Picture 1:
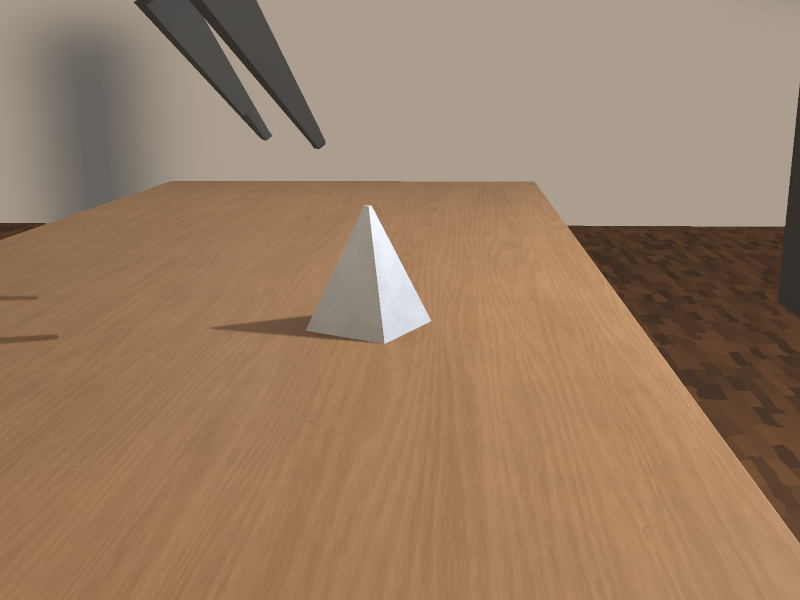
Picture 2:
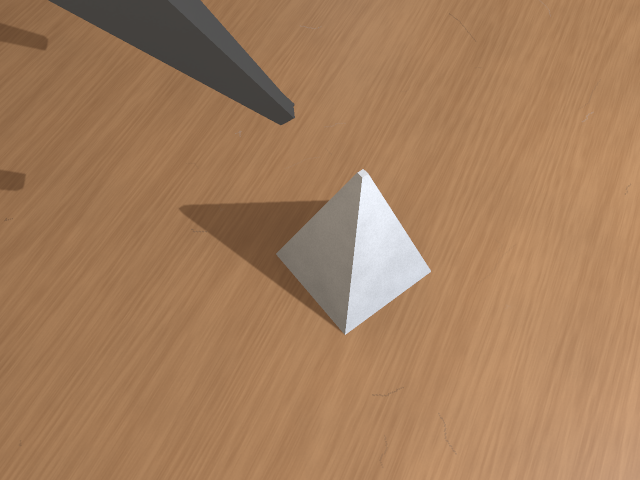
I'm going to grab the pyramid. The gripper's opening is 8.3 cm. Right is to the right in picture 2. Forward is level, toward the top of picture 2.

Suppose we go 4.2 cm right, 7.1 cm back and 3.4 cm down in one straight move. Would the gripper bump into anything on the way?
No
